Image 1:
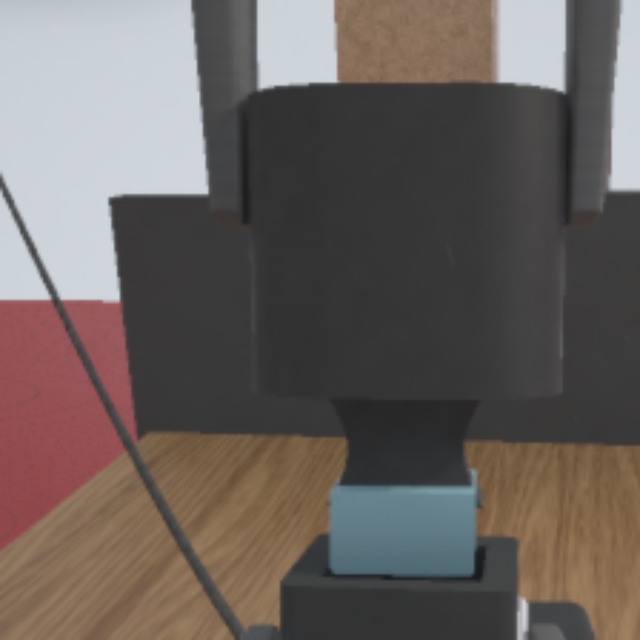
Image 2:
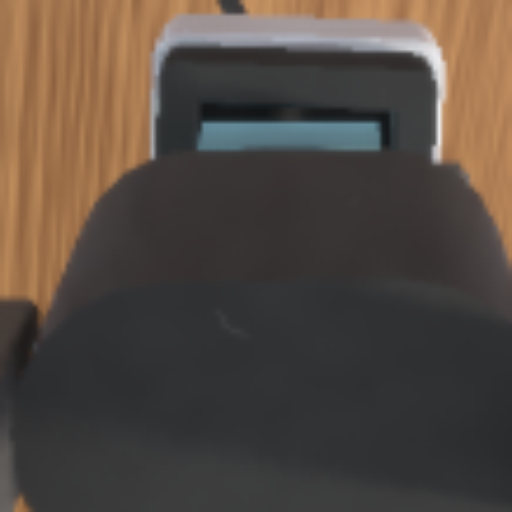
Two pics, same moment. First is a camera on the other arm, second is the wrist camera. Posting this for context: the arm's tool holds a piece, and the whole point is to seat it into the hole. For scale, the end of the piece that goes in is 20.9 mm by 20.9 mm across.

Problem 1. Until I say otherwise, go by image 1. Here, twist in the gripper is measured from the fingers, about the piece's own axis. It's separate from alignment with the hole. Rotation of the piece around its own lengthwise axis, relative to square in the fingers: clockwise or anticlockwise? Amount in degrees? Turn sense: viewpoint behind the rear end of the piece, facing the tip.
0 deg
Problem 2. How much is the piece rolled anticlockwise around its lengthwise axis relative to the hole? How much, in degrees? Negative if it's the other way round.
3
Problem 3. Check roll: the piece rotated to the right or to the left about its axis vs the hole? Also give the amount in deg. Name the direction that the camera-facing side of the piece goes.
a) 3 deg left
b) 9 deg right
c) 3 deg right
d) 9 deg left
c
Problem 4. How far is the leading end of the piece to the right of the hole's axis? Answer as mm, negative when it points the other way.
-0.3
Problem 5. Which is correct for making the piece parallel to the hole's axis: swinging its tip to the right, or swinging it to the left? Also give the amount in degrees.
0 deg
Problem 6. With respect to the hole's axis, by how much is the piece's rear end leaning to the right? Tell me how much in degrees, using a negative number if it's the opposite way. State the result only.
0
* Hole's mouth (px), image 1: (408,558)
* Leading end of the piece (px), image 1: (406,558)
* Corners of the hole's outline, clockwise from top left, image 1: (346,539), (487,543), (481,581), (319,576)
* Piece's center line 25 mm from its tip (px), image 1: (407,396)
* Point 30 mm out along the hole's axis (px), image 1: (408,363)
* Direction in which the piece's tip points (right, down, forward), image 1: [0.00, 0.99, 0.15]
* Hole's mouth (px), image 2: (293,202)
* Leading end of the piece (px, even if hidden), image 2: (291,204)
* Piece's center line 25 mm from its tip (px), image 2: (289,271)
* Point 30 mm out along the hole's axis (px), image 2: (291,284)
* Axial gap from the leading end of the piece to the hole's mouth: 0.2 mm
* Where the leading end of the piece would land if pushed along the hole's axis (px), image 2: (291,203)
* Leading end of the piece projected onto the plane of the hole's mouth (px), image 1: (406,559)
